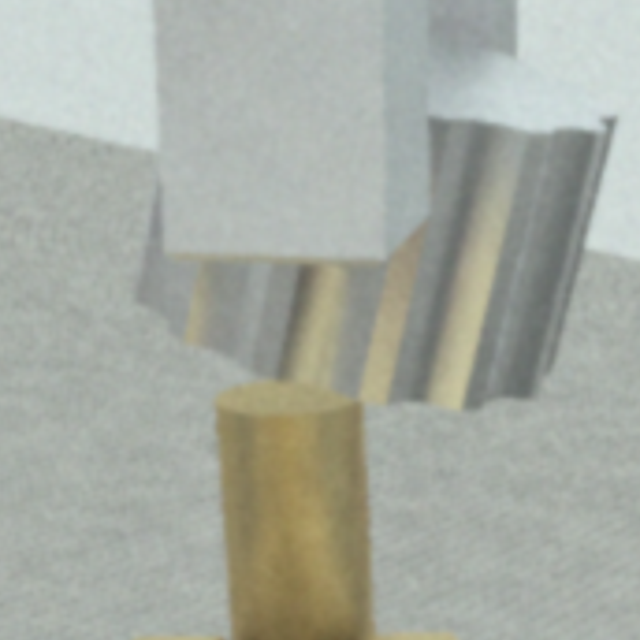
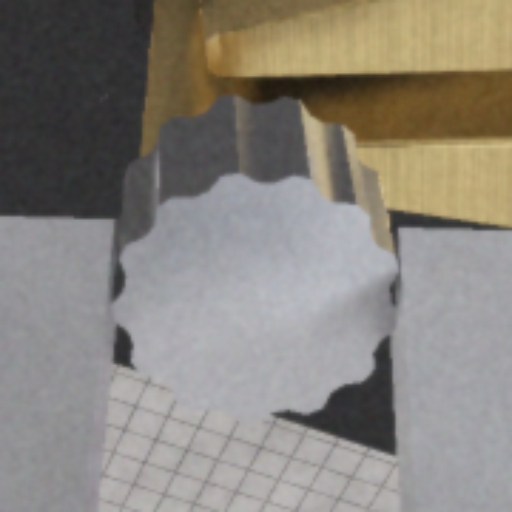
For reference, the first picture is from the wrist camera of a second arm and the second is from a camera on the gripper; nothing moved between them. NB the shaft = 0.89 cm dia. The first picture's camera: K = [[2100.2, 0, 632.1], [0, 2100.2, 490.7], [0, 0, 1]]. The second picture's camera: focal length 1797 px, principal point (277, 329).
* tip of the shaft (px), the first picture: (289, 396)
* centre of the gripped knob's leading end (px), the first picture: (345, 326)
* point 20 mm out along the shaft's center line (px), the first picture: (269, 59)
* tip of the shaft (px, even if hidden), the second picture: (183, 211)
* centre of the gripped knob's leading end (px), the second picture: (251, 216)
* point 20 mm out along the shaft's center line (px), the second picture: (173, 369)
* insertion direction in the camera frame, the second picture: [0.01, -0.73, 0.69]
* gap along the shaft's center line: 5.8 mm
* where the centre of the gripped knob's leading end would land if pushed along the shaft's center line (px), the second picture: (252, 173)
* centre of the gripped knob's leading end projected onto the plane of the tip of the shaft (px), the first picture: (350, 424)
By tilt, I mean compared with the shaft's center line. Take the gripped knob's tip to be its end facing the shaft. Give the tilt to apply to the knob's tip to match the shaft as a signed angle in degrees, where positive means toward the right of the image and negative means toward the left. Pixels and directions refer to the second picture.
+2°
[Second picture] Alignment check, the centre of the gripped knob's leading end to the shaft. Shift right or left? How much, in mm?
left, 6.2 mm
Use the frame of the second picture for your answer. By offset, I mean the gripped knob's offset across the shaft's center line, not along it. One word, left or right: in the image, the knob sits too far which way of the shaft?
right
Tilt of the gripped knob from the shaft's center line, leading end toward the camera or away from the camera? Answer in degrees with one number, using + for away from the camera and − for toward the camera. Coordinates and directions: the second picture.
15
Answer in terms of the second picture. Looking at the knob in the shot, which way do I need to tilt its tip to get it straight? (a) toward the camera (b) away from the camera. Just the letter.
a
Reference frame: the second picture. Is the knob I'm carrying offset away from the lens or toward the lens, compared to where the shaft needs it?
It's offset toward the lens.
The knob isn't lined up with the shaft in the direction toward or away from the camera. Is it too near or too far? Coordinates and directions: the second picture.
Too near
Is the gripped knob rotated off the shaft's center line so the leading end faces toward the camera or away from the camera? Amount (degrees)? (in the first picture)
away, 6°
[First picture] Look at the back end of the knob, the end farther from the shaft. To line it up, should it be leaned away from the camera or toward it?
Away
